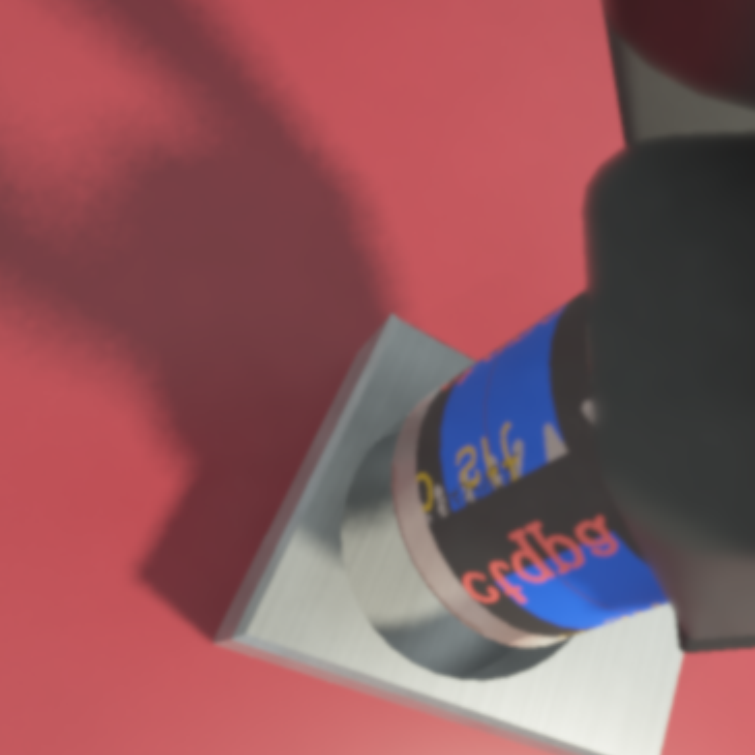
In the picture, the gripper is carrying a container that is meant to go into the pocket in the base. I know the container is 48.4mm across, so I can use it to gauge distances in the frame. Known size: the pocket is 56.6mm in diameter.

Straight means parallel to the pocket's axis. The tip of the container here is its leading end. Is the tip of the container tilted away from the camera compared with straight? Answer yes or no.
no

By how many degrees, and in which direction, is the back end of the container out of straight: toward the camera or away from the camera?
19°, away from the camera

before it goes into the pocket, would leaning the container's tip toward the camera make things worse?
yes

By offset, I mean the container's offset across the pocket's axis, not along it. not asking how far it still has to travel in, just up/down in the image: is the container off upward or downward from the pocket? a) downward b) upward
b

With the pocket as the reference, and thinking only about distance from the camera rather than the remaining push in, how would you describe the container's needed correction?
Further from the camera

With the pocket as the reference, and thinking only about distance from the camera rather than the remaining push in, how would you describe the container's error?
Closer to the camera than the target

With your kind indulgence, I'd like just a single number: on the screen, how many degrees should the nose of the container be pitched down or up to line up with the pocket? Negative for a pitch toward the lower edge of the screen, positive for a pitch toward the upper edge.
+4°
